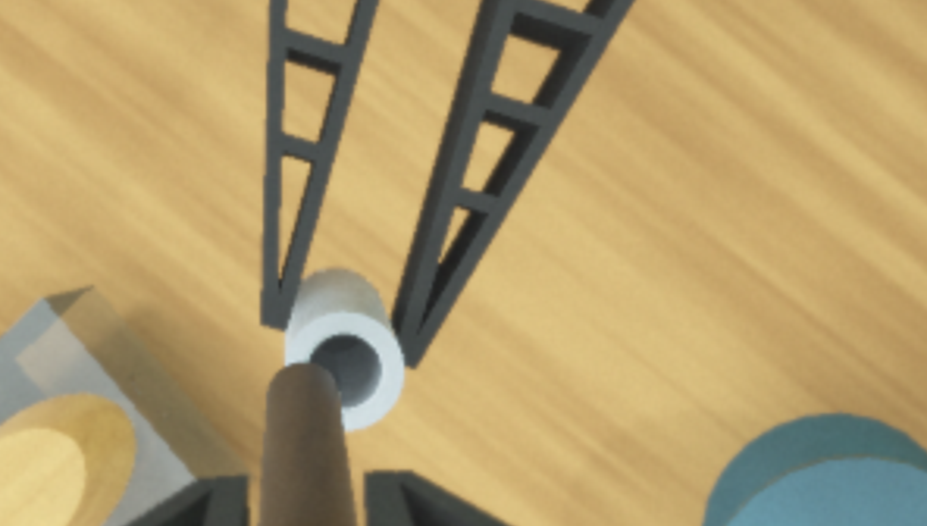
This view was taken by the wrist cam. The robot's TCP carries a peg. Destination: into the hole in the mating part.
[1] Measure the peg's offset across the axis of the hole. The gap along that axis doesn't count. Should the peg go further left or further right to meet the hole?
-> right
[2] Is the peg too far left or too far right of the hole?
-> left
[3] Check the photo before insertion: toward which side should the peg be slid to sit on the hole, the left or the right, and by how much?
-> The right, 5.0 mm
